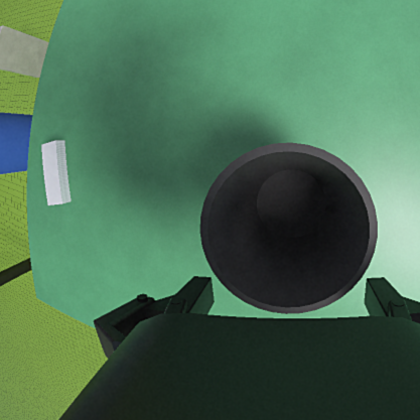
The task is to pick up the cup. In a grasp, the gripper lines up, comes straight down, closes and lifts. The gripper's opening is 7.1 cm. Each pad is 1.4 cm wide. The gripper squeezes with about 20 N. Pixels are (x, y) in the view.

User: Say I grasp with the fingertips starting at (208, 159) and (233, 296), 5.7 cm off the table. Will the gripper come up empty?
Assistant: Yes
